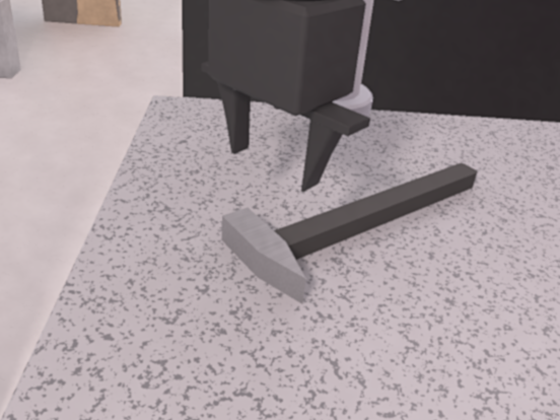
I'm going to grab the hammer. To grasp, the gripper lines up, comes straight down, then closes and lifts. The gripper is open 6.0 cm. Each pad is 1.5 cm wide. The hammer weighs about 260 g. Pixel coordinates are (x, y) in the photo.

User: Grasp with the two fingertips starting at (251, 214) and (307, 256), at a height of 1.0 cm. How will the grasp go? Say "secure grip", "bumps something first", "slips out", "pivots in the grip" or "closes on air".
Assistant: secure grip
